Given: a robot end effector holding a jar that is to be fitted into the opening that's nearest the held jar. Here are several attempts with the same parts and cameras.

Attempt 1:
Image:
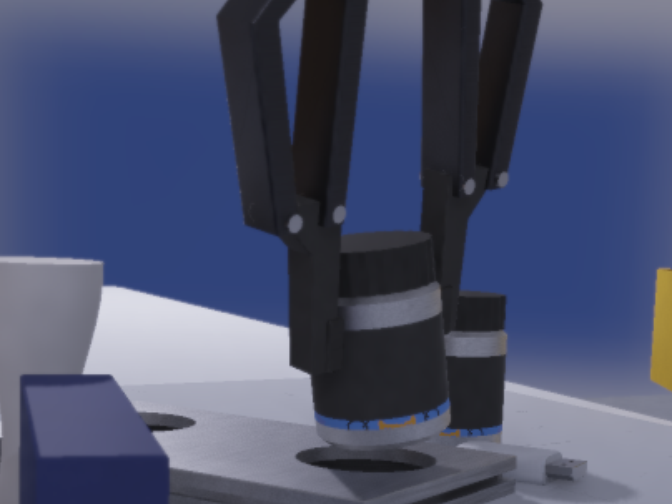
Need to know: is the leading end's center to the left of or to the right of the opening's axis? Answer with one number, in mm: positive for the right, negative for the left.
+5

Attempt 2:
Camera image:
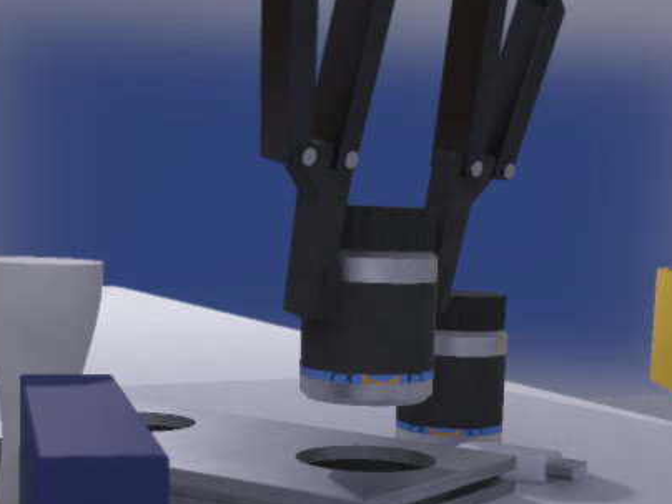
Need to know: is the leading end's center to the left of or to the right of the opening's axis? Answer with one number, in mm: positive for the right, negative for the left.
-1
